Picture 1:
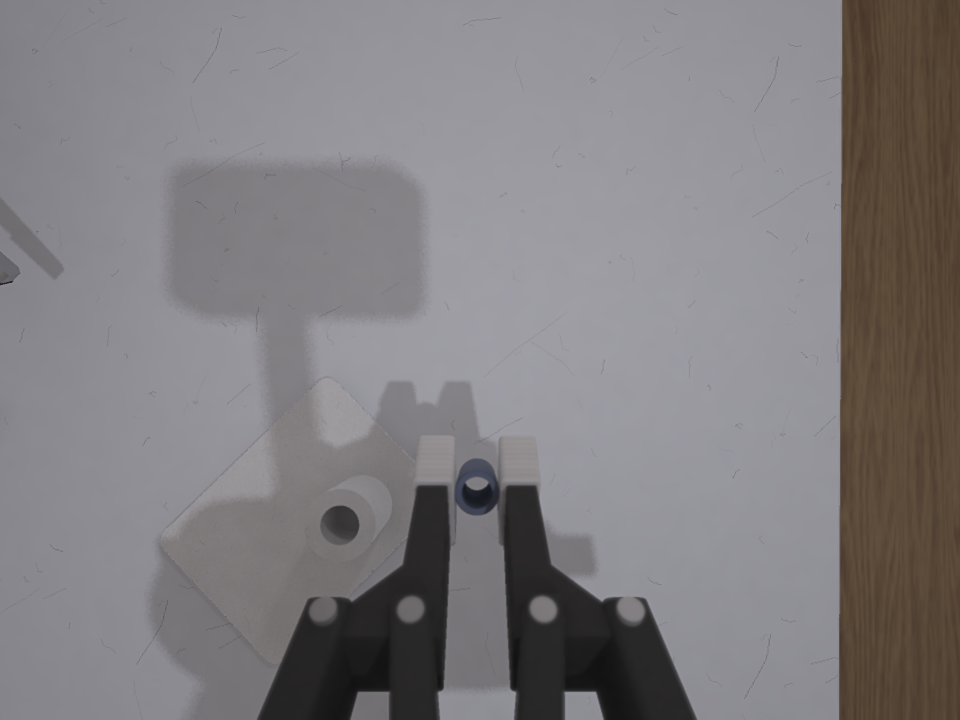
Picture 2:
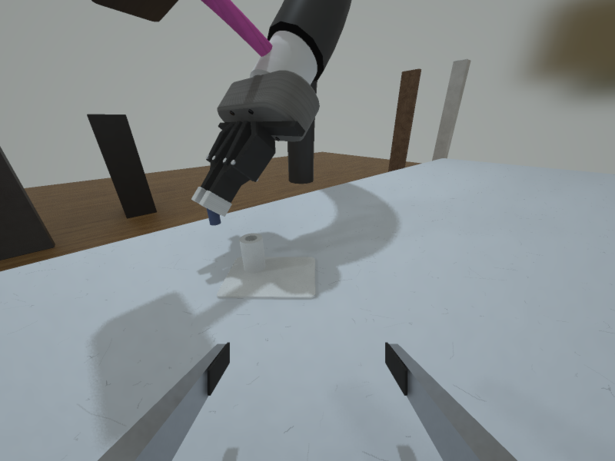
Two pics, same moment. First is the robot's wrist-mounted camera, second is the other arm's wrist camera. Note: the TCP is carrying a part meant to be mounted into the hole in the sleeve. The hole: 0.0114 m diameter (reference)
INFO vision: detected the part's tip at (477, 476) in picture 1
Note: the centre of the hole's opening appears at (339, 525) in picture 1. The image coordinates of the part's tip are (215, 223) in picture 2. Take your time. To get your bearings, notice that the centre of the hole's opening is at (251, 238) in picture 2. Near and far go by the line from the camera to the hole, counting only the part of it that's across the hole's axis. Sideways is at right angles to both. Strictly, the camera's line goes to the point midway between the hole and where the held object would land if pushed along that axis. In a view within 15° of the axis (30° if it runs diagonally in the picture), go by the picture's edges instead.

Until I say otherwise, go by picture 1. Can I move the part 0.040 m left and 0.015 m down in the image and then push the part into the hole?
Yes. It's already straight, so go ahead.
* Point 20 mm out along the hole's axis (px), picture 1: (320, 542)
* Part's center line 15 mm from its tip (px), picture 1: (477, 484)
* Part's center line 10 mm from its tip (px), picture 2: (213, 213)
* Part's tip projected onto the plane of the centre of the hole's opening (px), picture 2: (216, 230)
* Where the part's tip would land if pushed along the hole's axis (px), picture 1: (477, 473)
